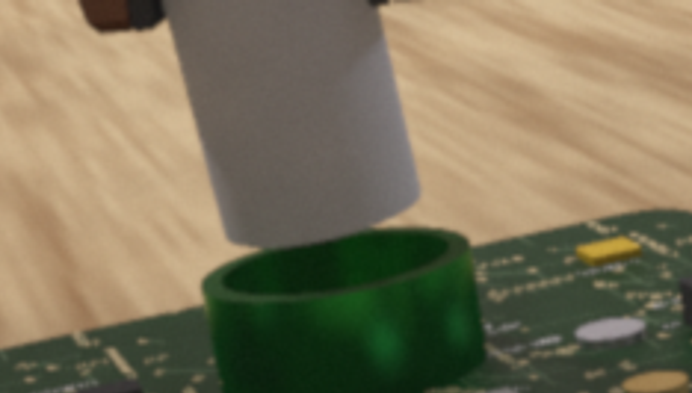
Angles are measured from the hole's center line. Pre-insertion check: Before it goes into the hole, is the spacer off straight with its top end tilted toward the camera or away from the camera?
Its top end is tilted 3° toward the camera.
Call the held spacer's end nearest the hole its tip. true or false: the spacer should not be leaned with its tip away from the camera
true
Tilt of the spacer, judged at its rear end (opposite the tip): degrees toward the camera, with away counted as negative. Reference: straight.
3°
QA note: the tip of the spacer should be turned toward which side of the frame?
Left
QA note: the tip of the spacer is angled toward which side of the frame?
Right
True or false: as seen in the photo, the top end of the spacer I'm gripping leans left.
True
